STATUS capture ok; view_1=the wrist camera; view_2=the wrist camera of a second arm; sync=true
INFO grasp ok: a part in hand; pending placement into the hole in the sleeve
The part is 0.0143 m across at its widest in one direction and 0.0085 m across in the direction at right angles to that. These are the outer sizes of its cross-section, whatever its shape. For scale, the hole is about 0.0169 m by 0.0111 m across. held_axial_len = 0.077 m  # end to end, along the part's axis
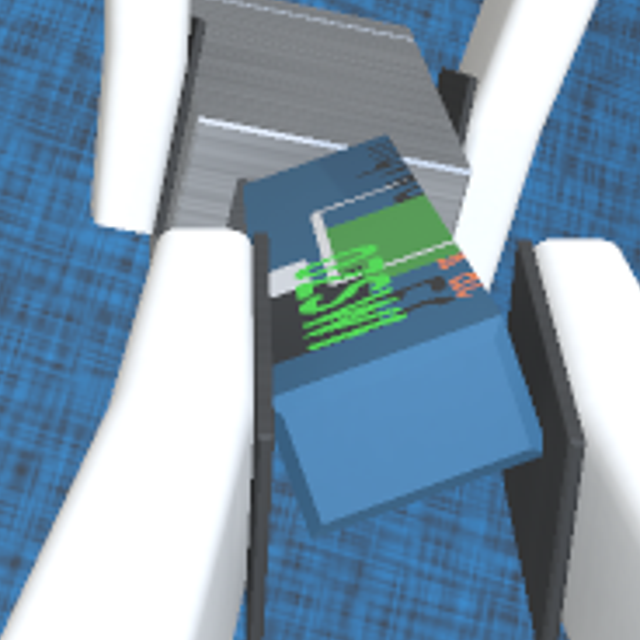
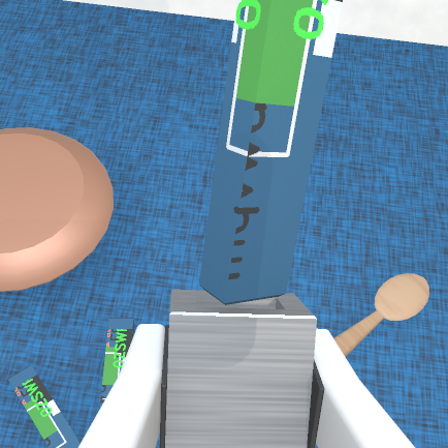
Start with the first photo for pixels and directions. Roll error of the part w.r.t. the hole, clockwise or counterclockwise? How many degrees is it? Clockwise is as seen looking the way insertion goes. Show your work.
Across its leading end, its midline runs from [266, 222] to [391, 178]
Matched to the hole, that would run from [264, 186] to [393, 213]
So it's rolled about 32° counterclockwise
=> counterclockwise, 32°

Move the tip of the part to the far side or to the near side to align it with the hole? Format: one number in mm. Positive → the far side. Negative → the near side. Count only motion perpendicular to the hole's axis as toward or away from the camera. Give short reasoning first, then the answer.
The first photo: leading end at [329, 200], hole at [311, 247]
The second photo: leading end at [242, 293], hole at [238, 301]
Let g be the gap along the axis, d the offset away from the first photo's camera, and s the offset to the right in the first photo
s ≈ 2.7 mm
In the first photo it looks -3.9 mm out along the axis: 0.4 g + 0.92 d - 0.02 s = -3.9
In the second photo it looks 1.5 mm out along the axis: 0.98 g + 0.18 d - 0.11 s = 1.5
Solving: g = 2.8 mm, d = -5.4 mm
=> 5.4

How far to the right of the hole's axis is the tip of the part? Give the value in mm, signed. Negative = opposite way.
2.7

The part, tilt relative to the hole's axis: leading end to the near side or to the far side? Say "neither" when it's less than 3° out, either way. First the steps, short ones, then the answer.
If it were straight, the part would be seen about 22° from end-on
It's seen about 10° from end-on
Its back end leans 22 - 10 = 12° to the near side, so its leading end points to the far side
=> far side

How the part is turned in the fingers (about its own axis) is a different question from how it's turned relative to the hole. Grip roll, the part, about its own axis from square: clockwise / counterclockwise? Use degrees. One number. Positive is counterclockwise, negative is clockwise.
22

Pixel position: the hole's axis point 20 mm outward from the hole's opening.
[329, 337]

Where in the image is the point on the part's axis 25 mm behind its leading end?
[346, 251]

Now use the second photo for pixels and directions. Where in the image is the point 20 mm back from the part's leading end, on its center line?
[259, 189]

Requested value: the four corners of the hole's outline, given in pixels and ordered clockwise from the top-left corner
[195, 294], [276, 297], [285, 309], [196, 306]

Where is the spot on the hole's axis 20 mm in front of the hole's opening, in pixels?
[244, 200]

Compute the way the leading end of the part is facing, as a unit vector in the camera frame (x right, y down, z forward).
[-0.14, 0.92, 0.36]

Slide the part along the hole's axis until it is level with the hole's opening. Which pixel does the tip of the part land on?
[241, 308]

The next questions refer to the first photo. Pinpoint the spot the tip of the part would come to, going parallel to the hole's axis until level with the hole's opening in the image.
[326, 188]

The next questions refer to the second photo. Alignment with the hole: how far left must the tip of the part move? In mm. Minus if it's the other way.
0.6
